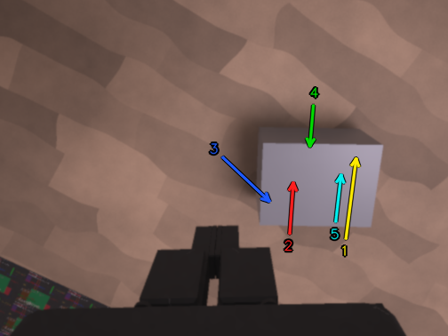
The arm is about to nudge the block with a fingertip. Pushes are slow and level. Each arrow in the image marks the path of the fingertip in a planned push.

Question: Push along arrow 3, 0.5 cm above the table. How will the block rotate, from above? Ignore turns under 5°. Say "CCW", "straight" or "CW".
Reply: CCW
